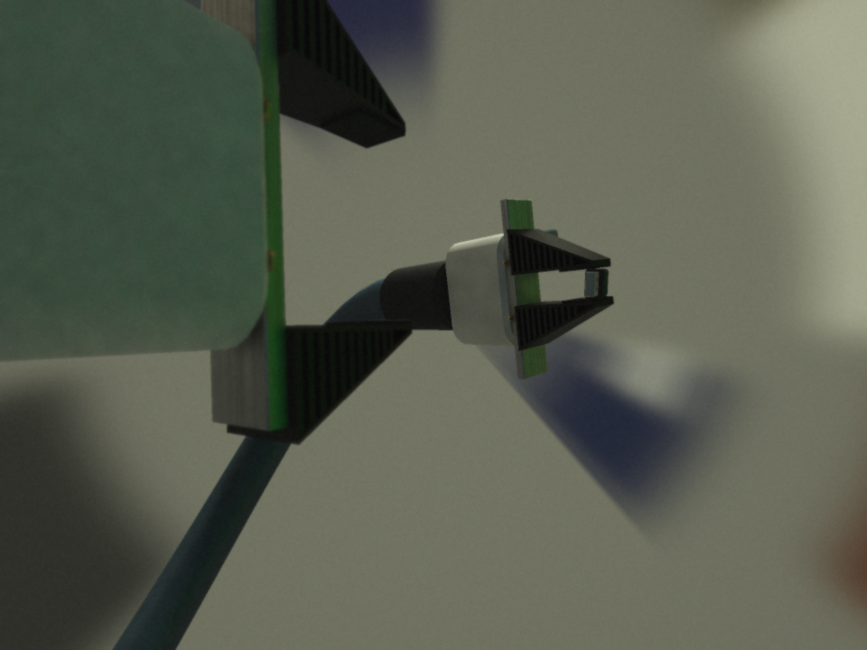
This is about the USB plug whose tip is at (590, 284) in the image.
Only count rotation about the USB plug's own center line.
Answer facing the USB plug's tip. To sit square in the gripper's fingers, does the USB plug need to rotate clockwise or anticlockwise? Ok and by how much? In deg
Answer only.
anticlockwise, 7°
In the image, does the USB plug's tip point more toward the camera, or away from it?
toward
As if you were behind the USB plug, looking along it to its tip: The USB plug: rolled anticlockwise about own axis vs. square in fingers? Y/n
yes
